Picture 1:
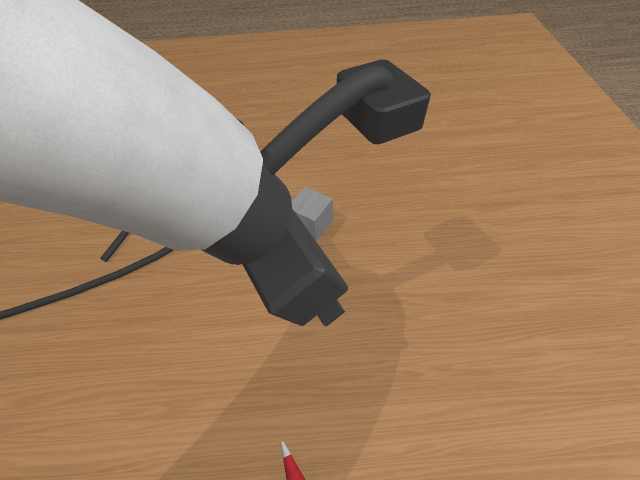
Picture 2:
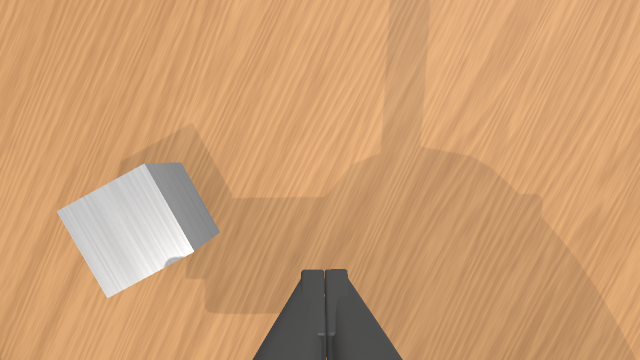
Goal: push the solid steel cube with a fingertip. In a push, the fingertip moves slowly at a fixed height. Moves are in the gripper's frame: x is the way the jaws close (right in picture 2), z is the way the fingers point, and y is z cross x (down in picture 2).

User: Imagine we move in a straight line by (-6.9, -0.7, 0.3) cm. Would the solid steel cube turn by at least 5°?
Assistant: Yes.

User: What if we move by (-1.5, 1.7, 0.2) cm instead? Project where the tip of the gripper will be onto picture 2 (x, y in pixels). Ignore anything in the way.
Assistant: (284, 316)

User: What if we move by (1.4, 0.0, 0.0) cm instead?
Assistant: (365, 286)
